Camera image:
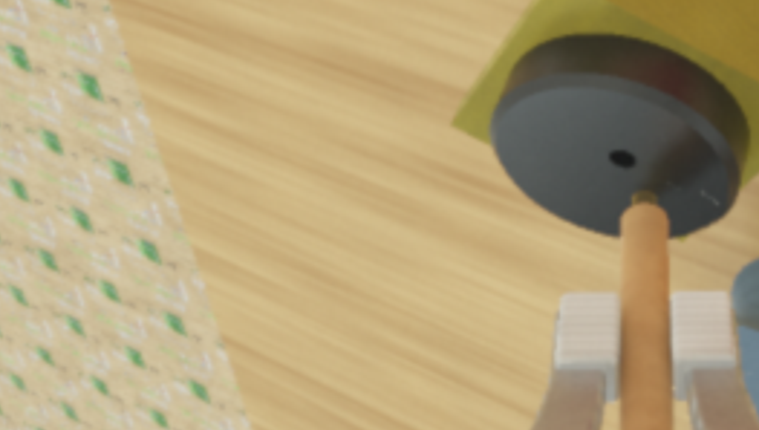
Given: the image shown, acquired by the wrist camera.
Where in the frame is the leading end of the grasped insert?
(644, 199)
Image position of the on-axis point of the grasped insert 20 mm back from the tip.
(645, 287)
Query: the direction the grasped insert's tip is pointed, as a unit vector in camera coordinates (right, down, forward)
[-0.02, -0.53, 0.85]
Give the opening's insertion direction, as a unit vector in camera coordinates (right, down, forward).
[0.22, -0.71, 0.66]
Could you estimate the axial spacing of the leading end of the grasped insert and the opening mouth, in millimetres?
0.8
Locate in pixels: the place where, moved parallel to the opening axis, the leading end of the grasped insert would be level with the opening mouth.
(645, 195)
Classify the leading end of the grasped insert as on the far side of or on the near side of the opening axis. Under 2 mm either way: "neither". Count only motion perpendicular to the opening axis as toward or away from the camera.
Far side
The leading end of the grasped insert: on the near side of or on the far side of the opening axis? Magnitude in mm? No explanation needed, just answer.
7.5 mm to the far side
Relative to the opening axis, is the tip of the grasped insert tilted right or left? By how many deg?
10 deg left
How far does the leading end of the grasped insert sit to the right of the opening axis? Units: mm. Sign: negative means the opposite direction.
5.0
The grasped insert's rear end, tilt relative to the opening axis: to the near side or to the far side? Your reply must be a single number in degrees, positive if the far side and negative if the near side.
-18
